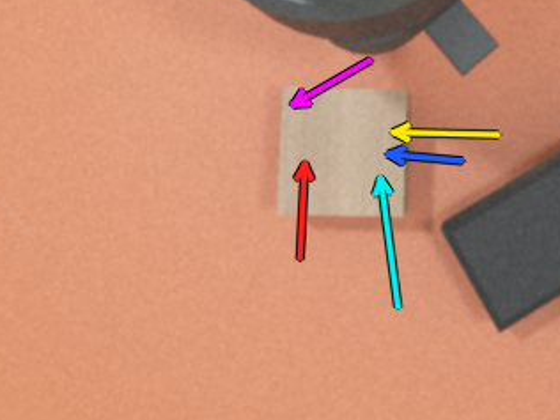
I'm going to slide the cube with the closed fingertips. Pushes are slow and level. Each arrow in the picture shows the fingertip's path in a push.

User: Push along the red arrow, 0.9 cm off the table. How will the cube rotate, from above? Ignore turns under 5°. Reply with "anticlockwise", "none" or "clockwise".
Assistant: clockwise
